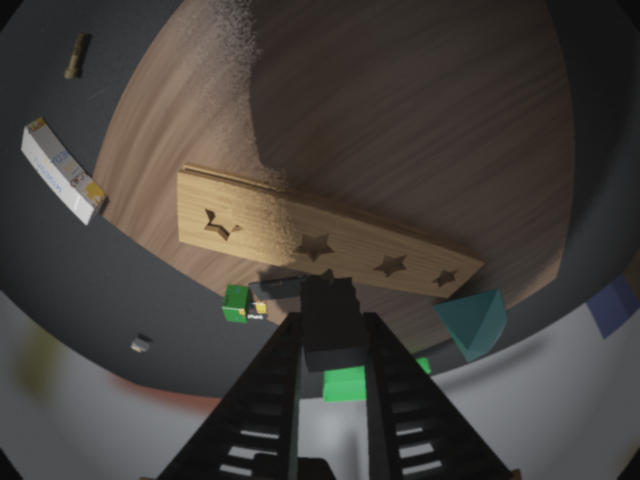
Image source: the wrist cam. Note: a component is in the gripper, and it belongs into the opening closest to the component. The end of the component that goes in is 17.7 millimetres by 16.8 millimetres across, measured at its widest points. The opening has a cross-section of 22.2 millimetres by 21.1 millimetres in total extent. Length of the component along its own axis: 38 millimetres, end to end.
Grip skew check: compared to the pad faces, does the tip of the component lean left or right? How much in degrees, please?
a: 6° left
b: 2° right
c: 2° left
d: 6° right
a
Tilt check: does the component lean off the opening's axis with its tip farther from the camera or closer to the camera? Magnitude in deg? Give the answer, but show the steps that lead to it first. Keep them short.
If it were straight, the component would be seen about 53° from end-on
It's seen about 43° from end-on
Its tail end leans 53 - 43 = 10° closer to the camera, so its tip points farther from the camera
Answer: farther, 10°
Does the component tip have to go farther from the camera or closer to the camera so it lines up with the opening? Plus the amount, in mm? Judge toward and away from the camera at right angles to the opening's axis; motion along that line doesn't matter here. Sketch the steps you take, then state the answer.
Tip at (324, 281), opening at (314, 247)
Gap along the axis ≈ 24.4 mm
Pushed straight in, it lands at (321, 241)
Its miss has a component of 5.4 px closer to the camera
Scale that way ≈ 1.45 px/mm
Offset = 5.4 / 1.45 = 3.7 mm
Answer: farther, 3.7 mm
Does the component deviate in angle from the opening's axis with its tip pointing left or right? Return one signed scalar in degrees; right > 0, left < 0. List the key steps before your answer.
Tip at (324, 281)
30 mm back along its center line: (334, 341)
If it were straight, that would be at (327, 348)
The difference has a component of 6.2 px right
At about 2.95 px/mm, that's 6.2 / 2.95 = 2.1 mm
Its tail end leans asin(2.1 / 30) = 4° that way, so its tip points left
Answer: -4
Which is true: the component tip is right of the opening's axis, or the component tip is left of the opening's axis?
right
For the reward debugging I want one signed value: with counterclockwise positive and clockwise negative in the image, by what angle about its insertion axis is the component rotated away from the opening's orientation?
22°
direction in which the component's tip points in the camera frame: [-0.10, -0.53, 0.84]
